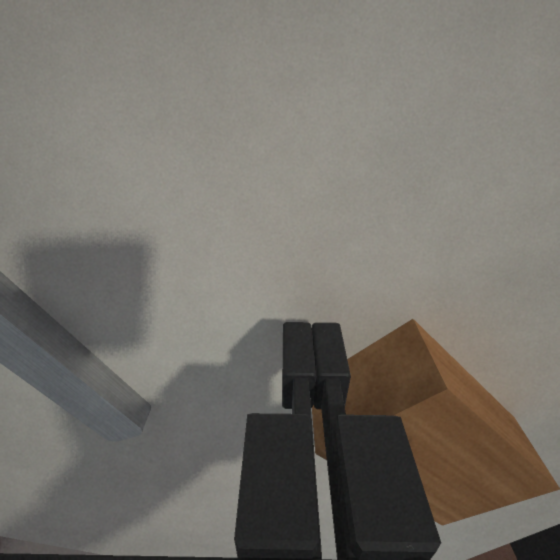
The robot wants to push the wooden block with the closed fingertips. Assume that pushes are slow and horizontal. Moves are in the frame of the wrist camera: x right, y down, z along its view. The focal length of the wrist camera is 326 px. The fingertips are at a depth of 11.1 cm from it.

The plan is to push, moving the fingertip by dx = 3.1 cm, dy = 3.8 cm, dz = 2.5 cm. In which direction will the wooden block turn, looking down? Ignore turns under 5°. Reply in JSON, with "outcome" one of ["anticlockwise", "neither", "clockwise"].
{"outcome": "anticlockwise"}

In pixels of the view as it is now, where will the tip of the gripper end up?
[379, 419]

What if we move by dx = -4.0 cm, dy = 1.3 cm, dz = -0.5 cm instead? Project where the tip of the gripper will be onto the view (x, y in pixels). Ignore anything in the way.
[187, 383]

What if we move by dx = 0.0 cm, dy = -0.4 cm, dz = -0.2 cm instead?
[310, 327]

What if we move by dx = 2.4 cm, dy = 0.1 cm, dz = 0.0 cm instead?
[380, 342]

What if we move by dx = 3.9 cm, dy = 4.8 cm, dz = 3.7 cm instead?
[387, 428]
